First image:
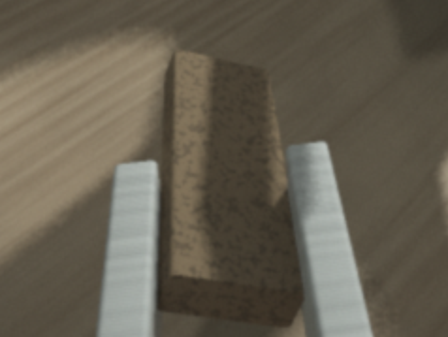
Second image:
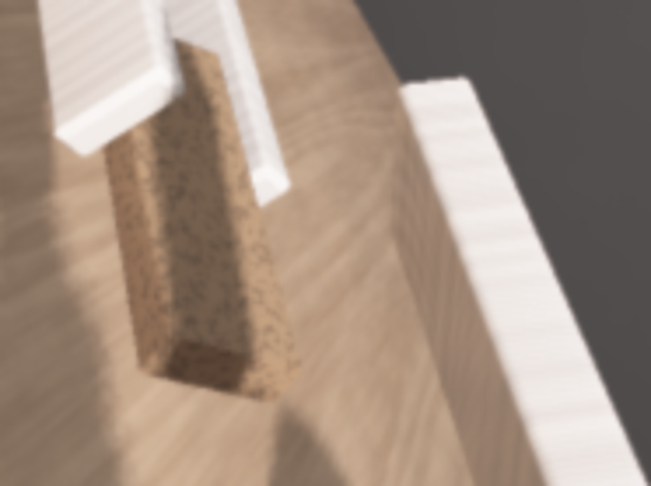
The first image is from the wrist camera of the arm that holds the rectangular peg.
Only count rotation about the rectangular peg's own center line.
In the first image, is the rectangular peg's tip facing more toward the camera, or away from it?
away
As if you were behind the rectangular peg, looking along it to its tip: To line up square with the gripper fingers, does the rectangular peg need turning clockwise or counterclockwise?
counterclockwise
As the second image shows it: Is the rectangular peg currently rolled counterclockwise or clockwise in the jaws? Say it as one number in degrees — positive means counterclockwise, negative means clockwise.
21.7
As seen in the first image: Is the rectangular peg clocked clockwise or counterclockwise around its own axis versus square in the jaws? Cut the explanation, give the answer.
clockwise
